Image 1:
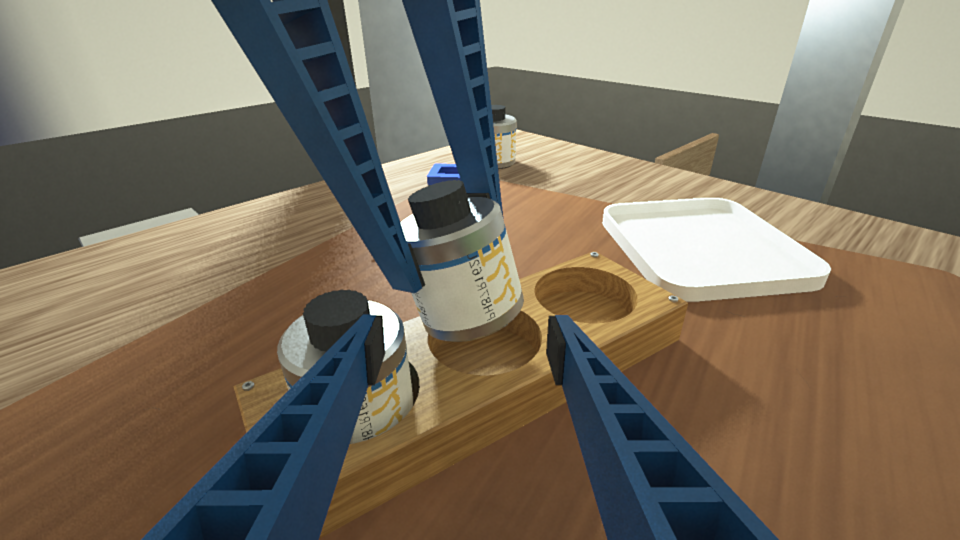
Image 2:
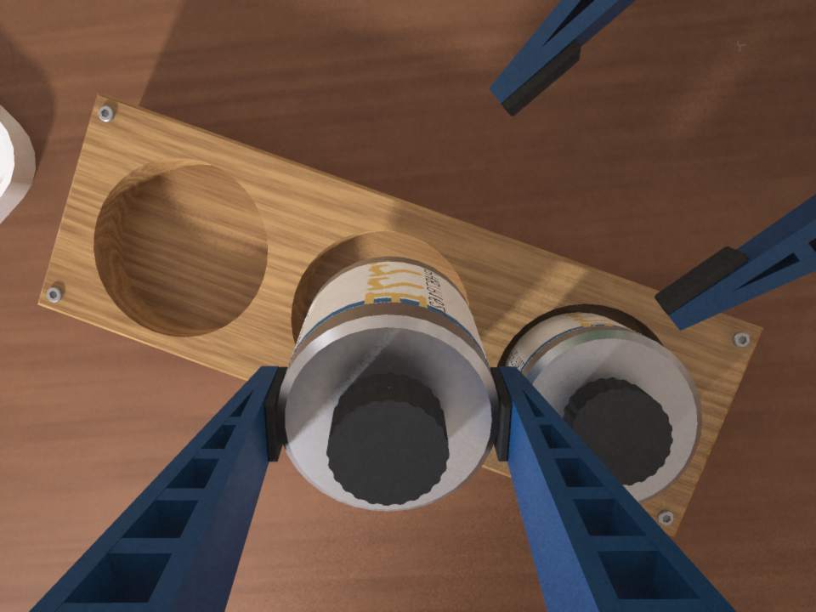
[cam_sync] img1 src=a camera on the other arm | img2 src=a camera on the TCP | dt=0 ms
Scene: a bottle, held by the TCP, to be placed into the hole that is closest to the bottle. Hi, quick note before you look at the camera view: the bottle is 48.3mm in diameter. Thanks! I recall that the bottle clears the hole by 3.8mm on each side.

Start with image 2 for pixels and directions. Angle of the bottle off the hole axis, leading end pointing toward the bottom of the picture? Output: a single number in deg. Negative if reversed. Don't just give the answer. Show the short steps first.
Leading end at (389, 335)
50 mm back along its center line: (388, 425)
If it were straight, that would be at (367, 371)
The difference has a component of 56.1 px toward the bottom of the picture
At about 4.65 px/mm, that's 56.1 / 4.65 = 12.1 mm
Its back end leans asin(12.1 / 50) = 14° that way, so its leading end points toward the top of the picture
=> -14

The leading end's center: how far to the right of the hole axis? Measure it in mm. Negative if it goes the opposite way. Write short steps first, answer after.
Leading end at (389, 335), hole at (380, 320)
Gap along the axis ≈ 14.9 mm
Pushed straight in, it lands at (394, 328)
Its miss has a component of 14.3 px right
Scale that way ≈ 3.22 px/mm
Offset = 14.3 / 3.22 = 4.4 mm
=> 4.4

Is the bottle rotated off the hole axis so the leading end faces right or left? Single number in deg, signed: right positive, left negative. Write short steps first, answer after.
Leading end at (389, 335)
50 mm back along its center line: (388, 425)
If it were straight, that would be at (367, 371)
The difference has a component of 19.9 px right
At about 4.72 px/mm, that's 19.9 / 4.72 = 4.2 mm
Its back end leans asin(4.2 / 50) = 5° that way, so its leading end points left
=> -5

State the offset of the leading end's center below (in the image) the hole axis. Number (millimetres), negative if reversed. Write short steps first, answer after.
Leading end at (389, 335), hole at (380, 320)
Gap along the axis ≈ 14.9 mm
Pushed straight in, it lands at (394, 328)
Its miss has a component of 7.8 px toward the bottom of the picture
Scale that way ≈ 3.21 px/mm
Offset = 7.8 / 3.21 = 2.4 mm
=> 2.4
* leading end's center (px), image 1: (474, 313)
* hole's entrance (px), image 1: (484, 335)
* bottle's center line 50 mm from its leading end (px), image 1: (443, 215)
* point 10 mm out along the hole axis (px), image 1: (484, 318)
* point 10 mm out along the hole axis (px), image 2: (376, 325)
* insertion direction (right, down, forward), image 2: [0.07, -0.10, 0.99]
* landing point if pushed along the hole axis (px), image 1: (475, 338)
